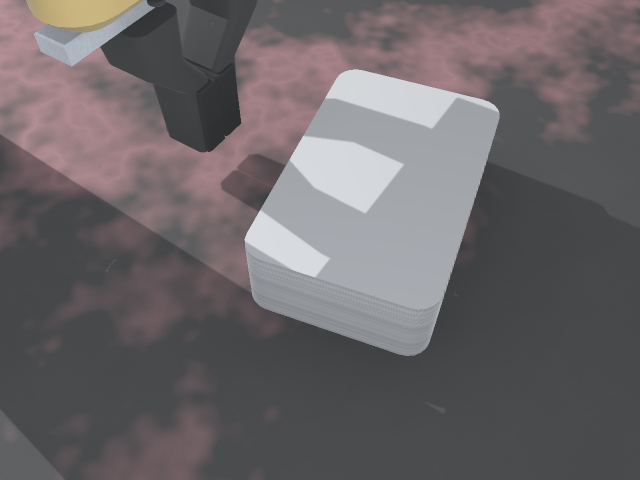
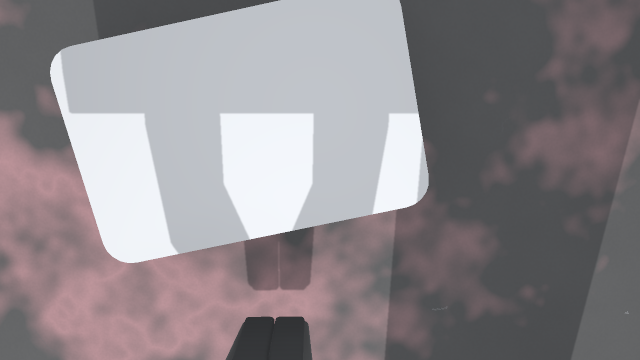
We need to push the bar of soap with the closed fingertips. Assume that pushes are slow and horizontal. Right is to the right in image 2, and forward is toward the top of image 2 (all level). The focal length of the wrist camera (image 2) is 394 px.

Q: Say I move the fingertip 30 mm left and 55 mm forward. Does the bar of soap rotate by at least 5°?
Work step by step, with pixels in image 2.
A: The push goes from [275, 345] to [166, 169].
In image 2, it goes mostly up.
The center of mass is at [252, 127].
The push's line passes left of the center of mass.
Pushing up, left of the center of mass, turns it clockwise.
Answer: Yes.

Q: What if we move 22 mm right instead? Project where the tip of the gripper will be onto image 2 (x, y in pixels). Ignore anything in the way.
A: [347, 345]
